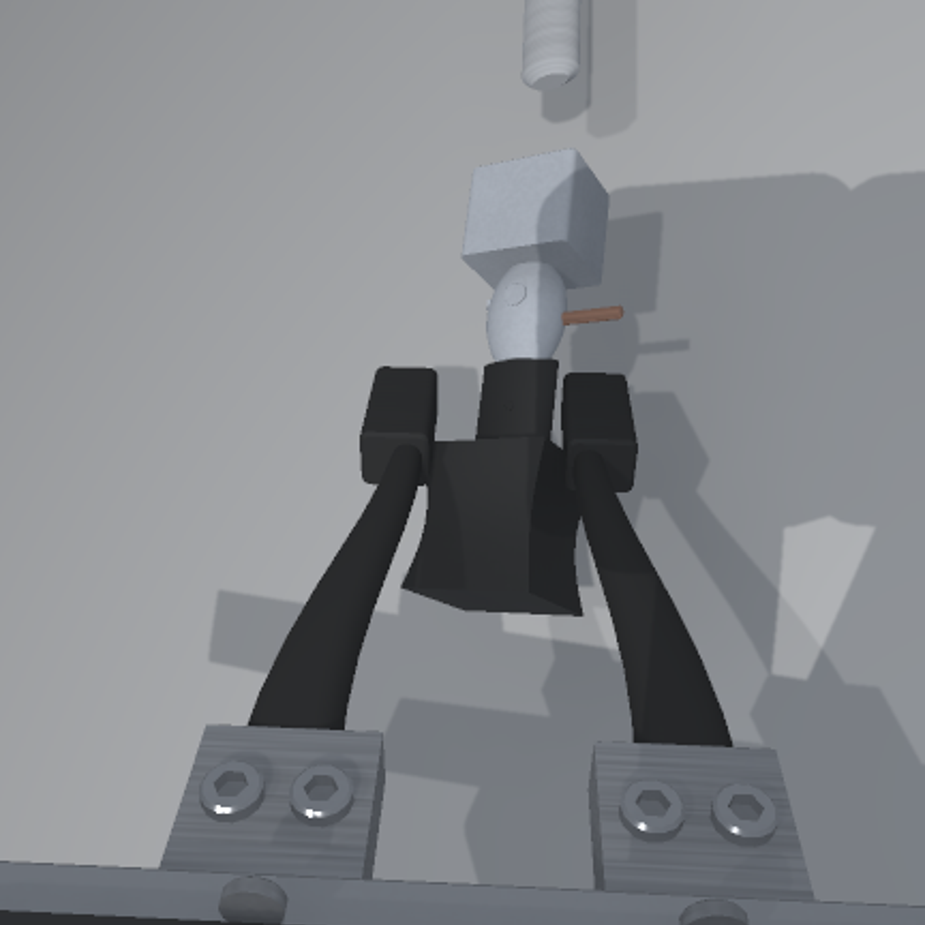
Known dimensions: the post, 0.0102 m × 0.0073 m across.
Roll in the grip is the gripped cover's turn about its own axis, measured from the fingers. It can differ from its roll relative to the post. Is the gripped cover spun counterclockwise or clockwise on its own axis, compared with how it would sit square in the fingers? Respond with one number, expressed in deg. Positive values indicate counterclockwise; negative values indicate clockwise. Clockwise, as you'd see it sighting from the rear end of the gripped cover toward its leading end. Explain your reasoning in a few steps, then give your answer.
Across its leading end, its midline runs from (492, 191) to (594, 172)
Square in the fingers, that would run from (486, 177) to (598, 187)
So it's rolled about 28° counterclockwise
Answer: 28
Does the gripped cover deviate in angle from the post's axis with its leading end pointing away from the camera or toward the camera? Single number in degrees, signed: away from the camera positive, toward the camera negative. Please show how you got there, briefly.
If it were straight, the gripped cover would be seen about 56° from end-on
It's seen about 58° from end-on
Its rear end leans 58 - 56 = 2° away from the camera, so its leading end points toward the camera
Answer: -2
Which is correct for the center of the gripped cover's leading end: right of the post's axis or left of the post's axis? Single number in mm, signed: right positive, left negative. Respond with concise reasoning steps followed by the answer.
Leading end at (542, 182), post at (550, 82)
Gap along the axis ≈ 21.9 mm
Pushed straight on, it lands at (545, 66)
Its miss has a component of 5.2 px left
Scale that way ≈ 6.04 px/mm
Offset = 5.2 / 6.04 = 0.9 mm
Answer: -0.9
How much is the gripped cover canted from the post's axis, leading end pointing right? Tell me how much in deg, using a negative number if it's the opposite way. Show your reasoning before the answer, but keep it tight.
Leading end at (542, 182)
50 mm back along its center line: (506, 486)
If it were straight, that would be at (533, 484)
The difference has a component of 26.4 px left
At about 6.92 px/mm, that's 26.4 / 6.92 = 3.8 mm
Its rear end leans asin(3.8 / 50) = 4° that way, so its leading end points right
Answer: 4
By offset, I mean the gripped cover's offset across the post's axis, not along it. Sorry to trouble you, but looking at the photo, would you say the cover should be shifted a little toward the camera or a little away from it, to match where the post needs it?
away
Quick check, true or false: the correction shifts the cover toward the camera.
False
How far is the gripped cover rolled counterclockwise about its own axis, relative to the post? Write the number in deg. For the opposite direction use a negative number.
-1
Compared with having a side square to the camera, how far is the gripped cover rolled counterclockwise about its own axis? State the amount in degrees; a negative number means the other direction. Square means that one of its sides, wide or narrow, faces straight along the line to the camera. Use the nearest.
28
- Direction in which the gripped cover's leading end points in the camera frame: [0.12, -0.96, 0.25]
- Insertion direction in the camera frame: [0.05, -0.96, 0.29]
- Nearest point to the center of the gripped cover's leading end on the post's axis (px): (547, 196)
